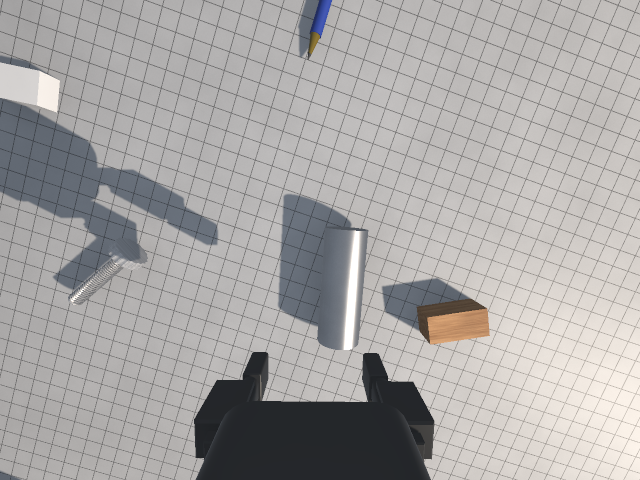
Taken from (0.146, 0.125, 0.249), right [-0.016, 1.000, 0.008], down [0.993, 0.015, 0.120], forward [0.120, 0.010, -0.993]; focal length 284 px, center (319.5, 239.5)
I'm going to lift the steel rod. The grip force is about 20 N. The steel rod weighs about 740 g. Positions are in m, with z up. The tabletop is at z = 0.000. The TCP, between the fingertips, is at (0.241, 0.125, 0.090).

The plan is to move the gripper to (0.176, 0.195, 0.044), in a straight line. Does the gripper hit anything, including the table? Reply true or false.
false

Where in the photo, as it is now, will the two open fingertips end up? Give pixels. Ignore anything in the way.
(375, 248) and (451, 249)

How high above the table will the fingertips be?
0.044 m

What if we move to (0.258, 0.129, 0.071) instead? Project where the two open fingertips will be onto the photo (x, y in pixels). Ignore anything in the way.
(279, 373) and (362, 374)

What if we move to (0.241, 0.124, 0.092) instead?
(265, 367) and (360, 368)

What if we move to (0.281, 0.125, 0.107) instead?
(263, 451) and (364, 452)

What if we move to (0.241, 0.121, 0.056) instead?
(270, 339) and (348, 339)

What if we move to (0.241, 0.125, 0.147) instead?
(243, 447) and (384, 447)

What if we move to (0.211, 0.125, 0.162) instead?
(230, 403) and (399, 404)

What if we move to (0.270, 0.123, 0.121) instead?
(253, 454) and (364, 455)
